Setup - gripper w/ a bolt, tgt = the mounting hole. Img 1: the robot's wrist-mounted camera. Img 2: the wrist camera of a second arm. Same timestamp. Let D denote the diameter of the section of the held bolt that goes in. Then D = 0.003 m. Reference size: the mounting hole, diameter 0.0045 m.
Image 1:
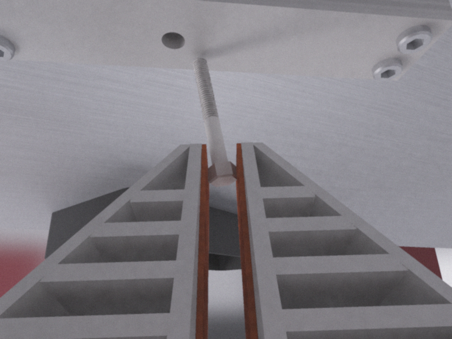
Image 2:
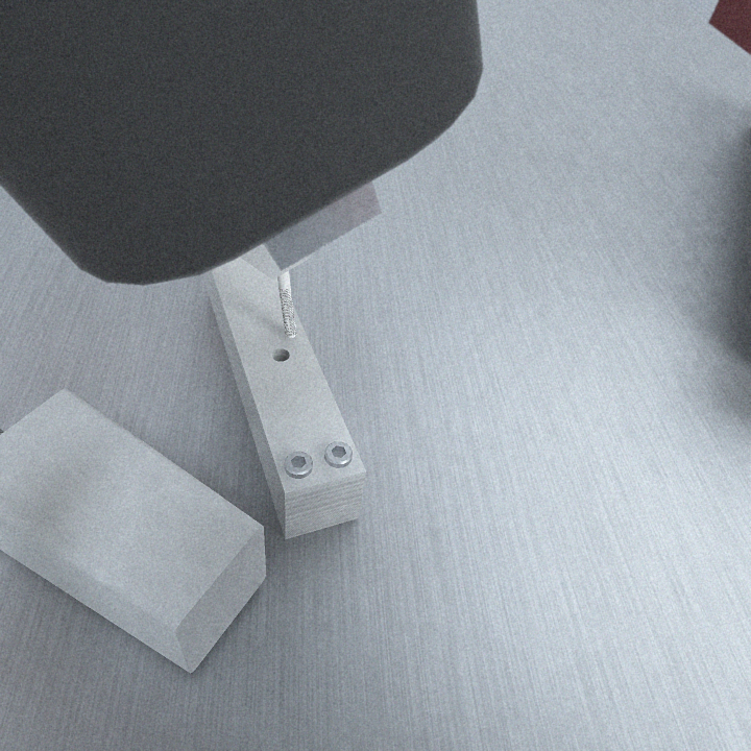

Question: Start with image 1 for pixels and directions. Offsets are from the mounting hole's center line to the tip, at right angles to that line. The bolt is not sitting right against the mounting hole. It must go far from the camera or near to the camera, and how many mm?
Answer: Near to the camera, by 4.2 mm.
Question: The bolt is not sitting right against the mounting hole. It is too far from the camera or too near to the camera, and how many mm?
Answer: Too far from the camera, by 4.2 mm.
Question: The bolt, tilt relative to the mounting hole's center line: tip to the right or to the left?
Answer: left
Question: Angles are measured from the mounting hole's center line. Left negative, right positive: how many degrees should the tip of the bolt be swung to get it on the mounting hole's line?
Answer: 9°
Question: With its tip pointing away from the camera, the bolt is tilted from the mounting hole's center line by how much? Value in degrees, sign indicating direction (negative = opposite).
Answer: +4
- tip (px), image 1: x=199, y=62
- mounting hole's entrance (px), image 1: x=173, y=40
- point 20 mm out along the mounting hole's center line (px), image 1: x=169, y=133
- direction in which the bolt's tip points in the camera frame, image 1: [-0.19, -0.90, 0.40]
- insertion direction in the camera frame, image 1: [-0.03, -0.93, 0.36]
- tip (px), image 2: x=291, y=334
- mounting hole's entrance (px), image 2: x=280, y=355
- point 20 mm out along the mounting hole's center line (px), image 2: x=280, y=293
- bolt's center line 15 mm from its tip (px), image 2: x=284, y=284
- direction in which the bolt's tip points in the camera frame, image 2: [0.02, 0.76, 0.65]
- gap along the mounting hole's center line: 1.3 mm
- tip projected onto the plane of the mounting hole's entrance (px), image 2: x=291, y=338
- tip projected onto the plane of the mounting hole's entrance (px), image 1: x=199, y=57
